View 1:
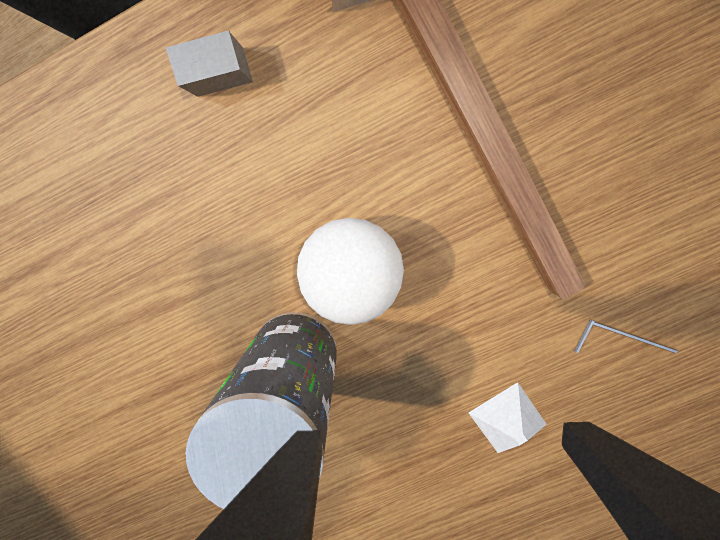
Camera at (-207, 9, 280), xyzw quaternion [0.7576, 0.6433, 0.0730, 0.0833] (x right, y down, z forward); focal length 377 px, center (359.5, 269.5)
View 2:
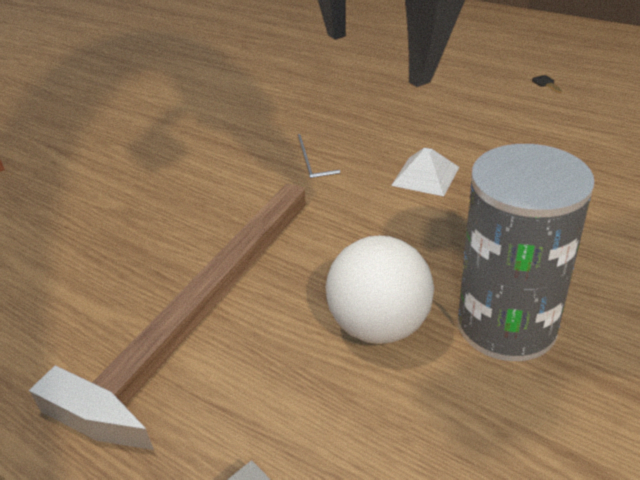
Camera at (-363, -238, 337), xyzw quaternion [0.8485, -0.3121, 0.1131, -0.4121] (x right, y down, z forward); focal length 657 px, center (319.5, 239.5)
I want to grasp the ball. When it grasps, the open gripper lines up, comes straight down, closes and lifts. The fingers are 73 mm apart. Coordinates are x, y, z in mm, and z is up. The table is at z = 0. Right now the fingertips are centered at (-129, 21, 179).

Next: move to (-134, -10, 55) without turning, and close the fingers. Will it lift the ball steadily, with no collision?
No

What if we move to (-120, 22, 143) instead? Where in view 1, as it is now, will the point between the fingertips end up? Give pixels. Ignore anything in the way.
(427, 397)

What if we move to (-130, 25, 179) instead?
(454, 432)

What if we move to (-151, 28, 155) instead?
(438, 334)

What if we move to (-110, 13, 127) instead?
(402, 400)

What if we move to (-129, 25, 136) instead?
(428, 367)

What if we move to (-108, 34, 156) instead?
(469, 441)

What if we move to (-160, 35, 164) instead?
(460, 316)

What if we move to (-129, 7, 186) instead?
(398, 459)
